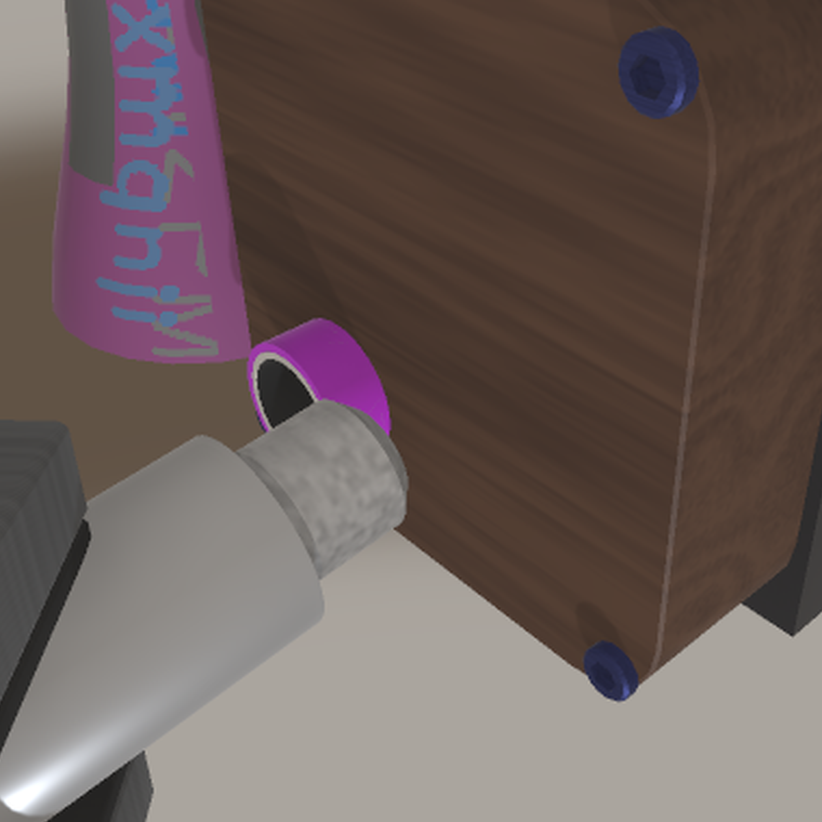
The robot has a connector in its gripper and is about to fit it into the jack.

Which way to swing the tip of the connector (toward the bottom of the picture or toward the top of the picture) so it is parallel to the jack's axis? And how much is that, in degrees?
4 degrees down
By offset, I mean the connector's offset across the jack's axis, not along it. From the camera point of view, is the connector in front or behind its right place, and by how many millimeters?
In front, 33 mm
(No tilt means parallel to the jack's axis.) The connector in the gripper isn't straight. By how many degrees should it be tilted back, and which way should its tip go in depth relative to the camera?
4°, tip away from the camera
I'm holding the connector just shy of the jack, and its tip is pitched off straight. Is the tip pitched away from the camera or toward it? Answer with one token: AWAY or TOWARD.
TOWARD
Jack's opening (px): (291, 413)
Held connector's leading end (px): (374, 452)
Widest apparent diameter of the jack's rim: 118 px
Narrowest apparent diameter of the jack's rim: 50 px
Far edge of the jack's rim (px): (270, 425)
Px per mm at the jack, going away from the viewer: 3.4
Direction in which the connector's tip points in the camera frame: [0.73, -0.49, 0.48]
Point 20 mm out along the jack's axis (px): (147, 485)
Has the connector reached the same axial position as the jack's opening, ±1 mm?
No
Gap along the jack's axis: 10 mm
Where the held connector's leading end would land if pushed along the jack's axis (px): (448, 411)
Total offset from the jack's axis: 34 mm
